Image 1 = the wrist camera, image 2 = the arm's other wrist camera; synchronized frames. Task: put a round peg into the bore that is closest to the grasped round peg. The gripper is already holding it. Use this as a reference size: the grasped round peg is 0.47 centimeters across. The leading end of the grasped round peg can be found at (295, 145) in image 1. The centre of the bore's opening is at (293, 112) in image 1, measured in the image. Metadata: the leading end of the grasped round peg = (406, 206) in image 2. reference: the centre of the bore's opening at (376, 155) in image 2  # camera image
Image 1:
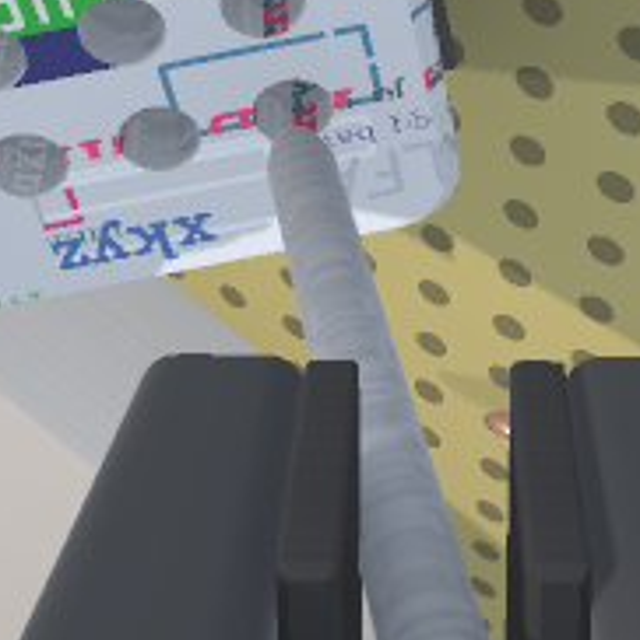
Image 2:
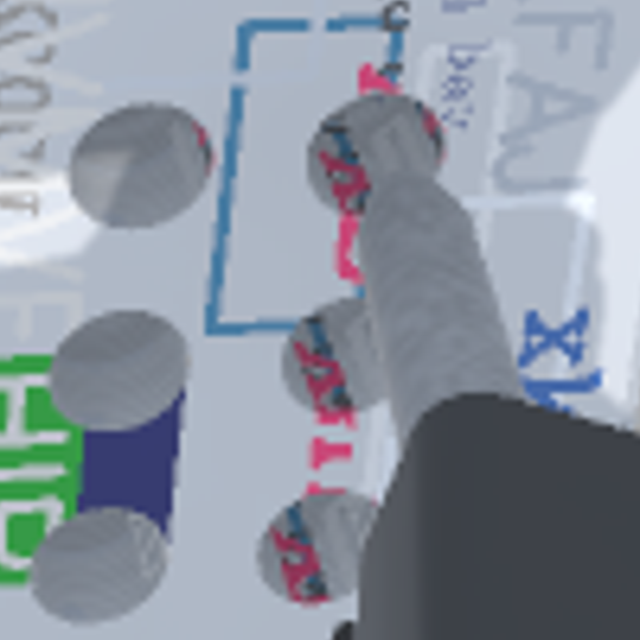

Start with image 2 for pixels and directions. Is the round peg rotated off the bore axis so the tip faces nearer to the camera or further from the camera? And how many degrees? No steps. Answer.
11.0° further

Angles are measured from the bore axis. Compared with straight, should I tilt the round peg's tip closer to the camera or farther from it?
Closer to the camera.

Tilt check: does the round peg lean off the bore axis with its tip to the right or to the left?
Right

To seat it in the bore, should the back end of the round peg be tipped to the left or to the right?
right

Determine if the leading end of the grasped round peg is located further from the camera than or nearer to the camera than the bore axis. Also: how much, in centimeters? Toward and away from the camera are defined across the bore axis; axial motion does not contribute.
0.02 cm further

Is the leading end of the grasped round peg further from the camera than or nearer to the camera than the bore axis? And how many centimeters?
0.02 cm further
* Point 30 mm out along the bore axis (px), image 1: (309, 449)
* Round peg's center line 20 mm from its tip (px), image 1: (341, 312)
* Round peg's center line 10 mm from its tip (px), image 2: (441, 343)
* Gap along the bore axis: 0.33 cm
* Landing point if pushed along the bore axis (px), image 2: (385, 156)
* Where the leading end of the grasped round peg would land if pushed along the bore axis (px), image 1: (294, 116)
